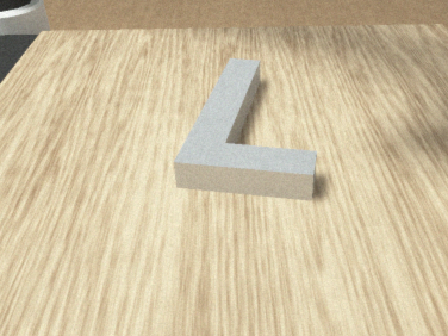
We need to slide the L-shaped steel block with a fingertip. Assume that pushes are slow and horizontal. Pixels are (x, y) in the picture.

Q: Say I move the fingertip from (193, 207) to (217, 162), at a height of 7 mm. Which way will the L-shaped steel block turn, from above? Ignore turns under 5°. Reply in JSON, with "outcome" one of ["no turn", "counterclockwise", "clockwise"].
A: {"outcome": "no turn"}

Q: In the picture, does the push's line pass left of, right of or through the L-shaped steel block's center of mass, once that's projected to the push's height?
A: Through it

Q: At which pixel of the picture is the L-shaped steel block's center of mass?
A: (234, 128)

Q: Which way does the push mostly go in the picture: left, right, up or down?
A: up
